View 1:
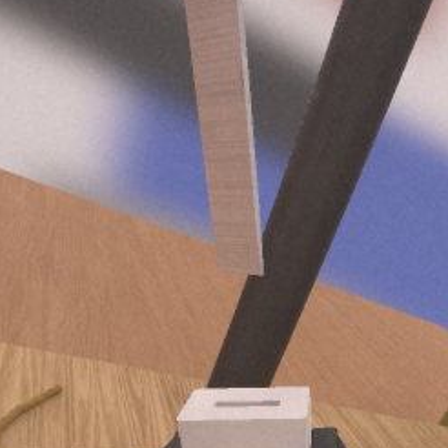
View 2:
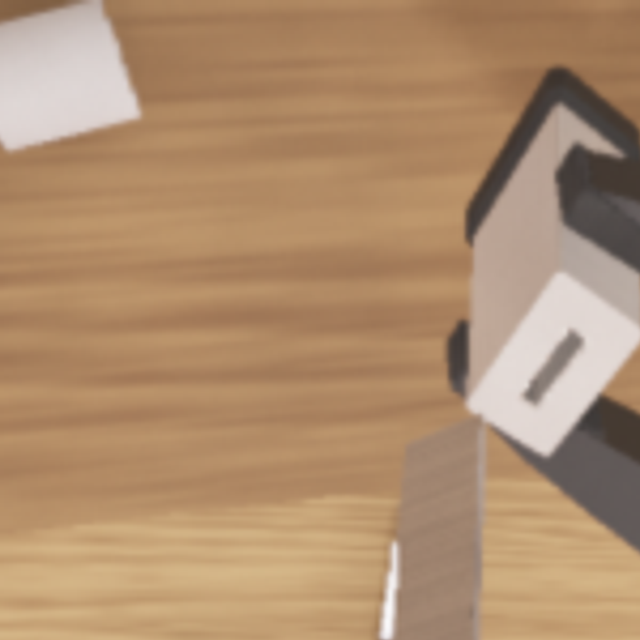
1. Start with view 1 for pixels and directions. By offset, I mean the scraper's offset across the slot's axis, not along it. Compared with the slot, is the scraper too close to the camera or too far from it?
Too far
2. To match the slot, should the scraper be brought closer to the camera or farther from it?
Closer
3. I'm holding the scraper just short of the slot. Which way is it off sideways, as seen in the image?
Right.
